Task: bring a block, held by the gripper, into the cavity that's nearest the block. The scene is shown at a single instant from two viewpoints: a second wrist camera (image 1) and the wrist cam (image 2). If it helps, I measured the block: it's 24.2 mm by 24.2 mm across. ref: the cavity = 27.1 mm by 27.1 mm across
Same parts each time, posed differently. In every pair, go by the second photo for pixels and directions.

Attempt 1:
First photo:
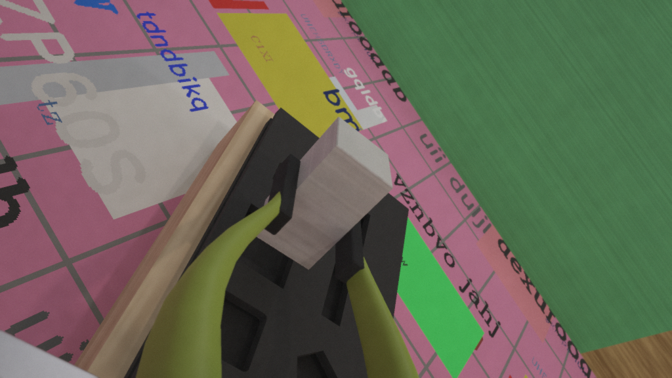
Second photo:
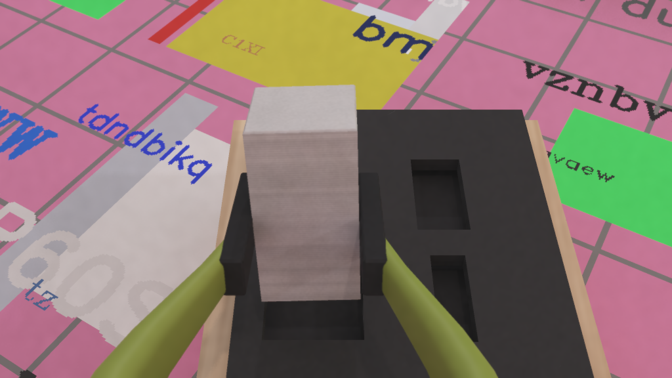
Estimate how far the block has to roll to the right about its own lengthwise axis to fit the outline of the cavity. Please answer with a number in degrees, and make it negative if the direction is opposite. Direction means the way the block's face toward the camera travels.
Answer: 0

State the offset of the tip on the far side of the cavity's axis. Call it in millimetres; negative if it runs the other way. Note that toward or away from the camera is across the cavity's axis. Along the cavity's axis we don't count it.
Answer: -2.1

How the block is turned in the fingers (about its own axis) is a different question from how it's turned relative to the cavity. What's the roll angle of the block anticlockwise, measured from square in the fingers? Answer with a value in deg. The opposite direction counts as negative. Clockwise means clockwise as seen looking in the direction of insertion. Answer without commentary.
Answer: 0

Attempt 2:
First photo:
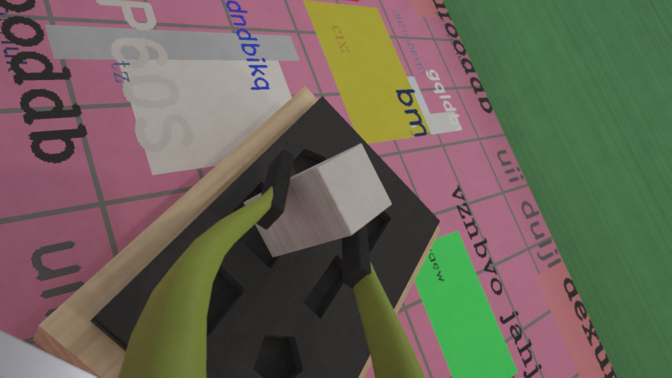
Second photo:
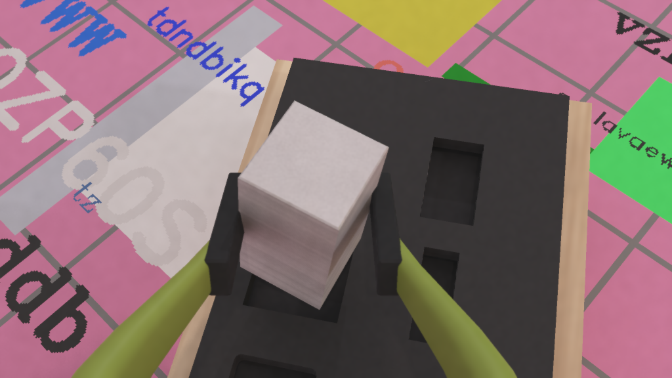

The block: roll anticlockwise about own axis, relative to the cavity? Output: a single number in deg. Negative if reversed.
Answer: -15

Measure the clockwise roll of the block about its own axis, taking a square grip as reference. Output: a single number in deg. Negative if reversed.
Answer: +28

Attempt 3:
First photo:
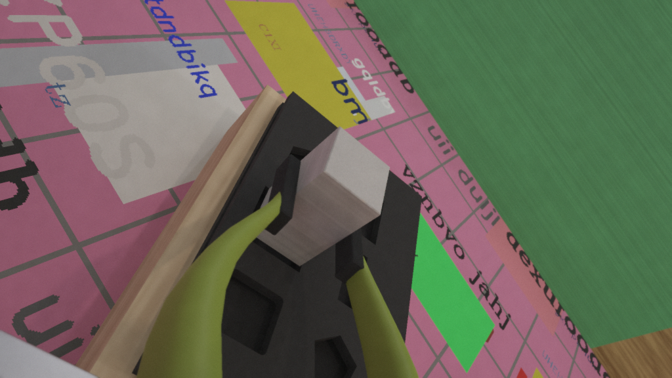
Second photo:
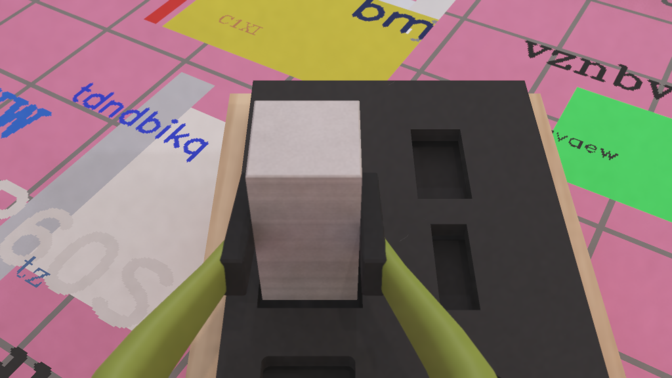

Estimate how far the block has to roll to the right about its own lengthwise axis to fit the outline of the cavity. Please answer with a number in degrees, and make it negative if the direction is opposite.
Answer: 0

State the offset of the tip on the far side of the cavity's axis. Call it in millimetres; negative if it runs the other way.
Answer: 0.0

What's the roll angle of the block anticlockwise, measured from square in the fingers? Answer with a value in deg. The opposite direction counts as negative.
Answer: 0

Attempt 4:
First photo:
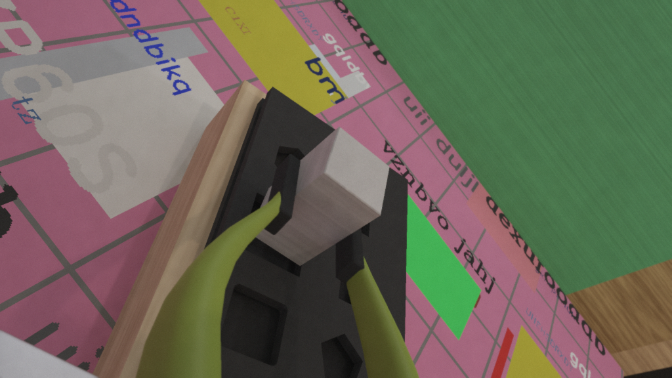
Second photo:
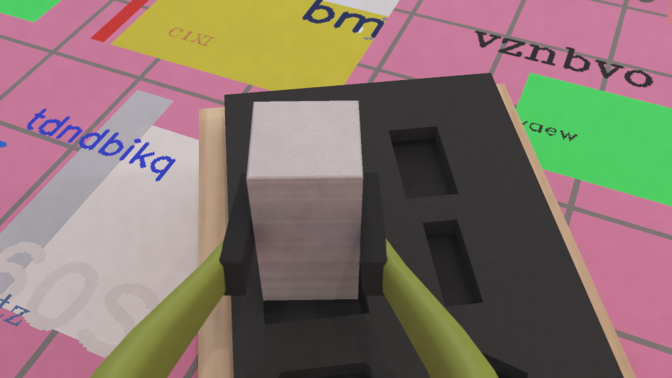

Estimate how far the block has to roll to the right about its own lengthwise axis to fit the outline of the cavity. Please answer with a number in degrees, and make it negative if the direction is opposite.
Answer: +6

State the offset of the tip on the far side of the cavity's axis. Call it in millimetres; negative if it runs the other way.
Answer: +2.0

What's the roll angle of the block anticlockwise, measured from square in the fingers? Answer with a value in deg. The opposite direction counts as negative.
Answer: +1

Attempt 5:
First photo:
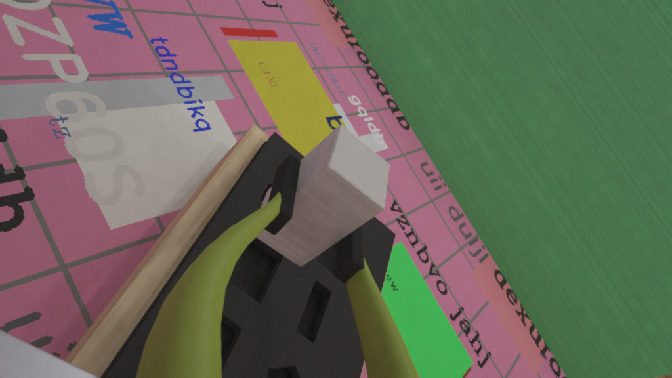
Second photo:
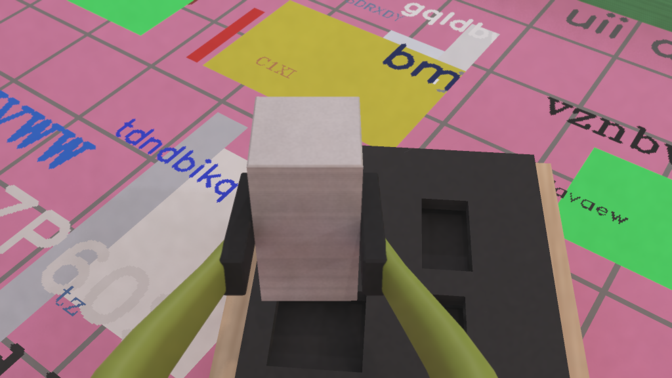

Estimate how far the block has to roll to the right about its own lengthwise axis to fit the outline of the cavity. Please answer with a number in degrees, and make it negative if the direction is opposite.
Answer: -5

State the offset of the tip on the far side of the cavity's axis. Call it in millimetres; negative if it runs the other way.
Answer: +1.7

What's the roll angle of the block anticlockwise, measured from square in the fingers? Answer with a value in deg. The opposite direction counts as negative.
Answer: 0

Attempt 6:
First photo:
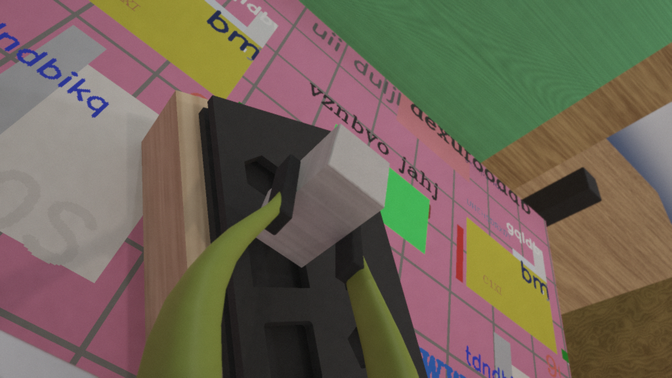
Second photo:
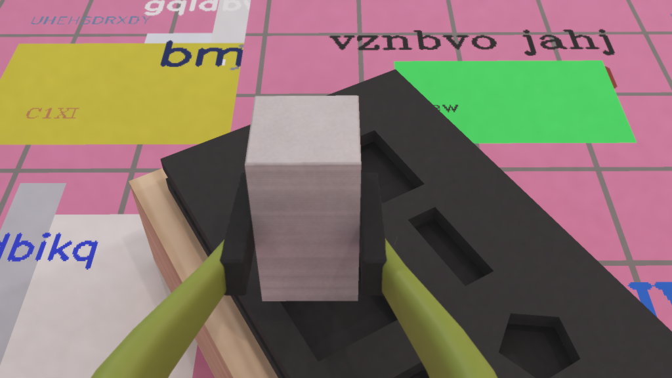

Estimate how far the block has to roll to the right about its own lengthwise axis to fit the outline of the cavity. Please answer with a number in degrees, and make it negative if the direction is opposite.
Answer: +30

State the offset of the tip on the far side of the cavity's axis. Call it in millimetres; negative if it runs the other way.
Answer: +3.2

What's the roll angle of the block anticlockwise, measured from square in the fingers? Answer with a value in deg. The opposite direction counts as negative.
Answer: 0
